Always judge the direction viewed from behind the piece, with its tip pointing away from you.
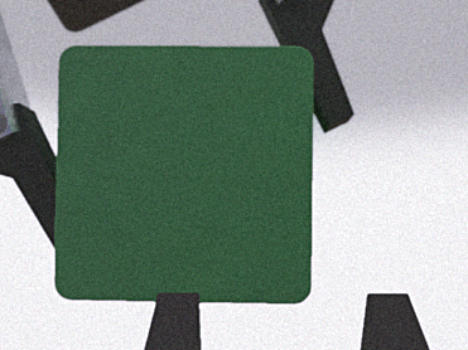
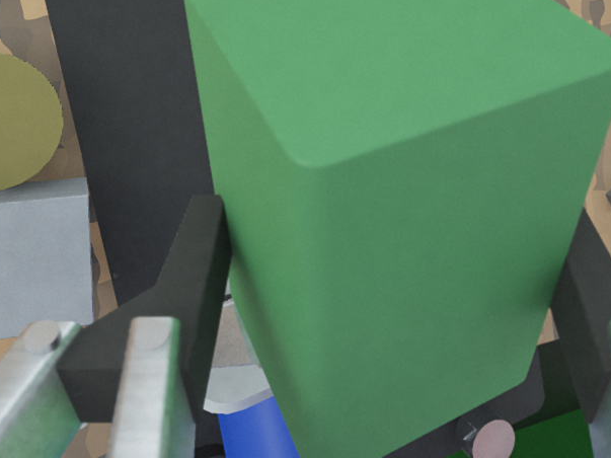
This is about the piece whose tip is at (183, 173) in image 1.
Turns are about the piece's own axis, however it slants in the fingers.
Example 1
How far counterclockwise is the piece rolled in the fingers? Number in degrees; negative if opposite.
27

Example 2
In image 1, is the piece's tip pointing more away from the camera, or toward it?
toward
